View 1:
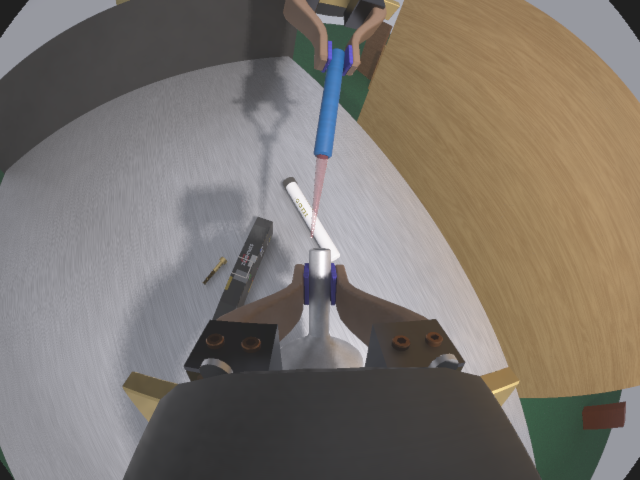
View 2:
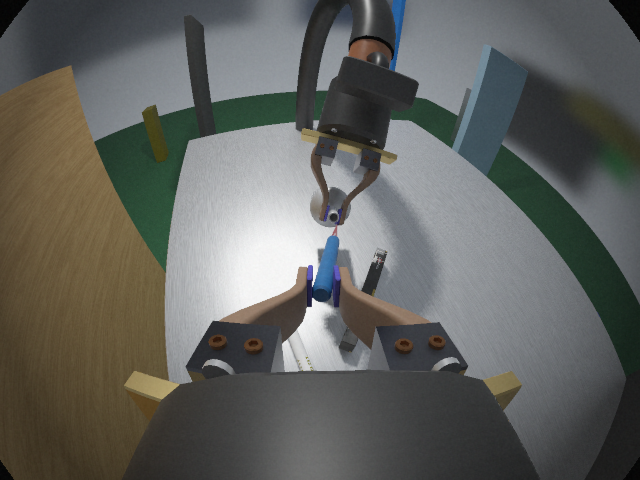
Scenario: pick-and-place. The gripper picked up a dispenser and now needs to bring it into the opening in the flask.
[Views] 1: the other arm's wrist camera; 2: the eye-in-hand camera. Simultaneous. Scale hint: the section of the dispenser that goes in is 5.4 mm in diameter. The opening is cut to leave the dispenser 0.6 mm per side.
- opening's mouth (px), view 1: (320, 249)
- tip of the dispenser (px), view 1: (311, 238)
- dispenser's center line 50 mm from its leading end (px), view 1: (325, 132)
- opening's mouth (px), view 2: (333, 217)
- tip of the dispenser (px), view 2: (336, 225)
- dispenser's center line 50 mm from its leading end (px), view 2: (331, 247)
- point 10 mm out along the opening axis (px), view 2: (334, 220)
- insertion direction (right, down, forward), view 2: [0.00, -0.33, 0.95]
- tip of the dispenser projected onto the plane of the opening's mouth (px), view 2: (336, 224)
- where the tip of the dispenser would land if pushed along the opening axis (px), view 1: (311, 247)
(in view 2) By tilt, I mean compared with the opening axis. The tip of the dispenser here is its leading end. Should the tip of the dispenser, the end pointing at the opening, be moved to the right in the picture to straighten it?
No
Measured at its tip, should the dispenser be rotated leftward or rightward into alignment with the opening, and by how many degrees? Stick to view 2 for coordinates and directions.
Leftward, 8°
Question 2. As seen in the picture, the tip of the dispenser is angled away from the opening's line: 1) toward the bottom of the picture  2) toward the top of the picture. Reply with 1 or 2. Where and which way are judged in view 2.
2
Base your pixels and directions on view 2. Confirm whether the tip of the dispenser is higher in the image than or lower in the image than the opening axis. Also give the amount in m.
lower, 0.006 m
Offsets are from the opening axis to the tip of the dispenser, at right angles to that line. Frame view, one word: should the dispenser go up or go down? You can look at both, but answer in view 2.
up
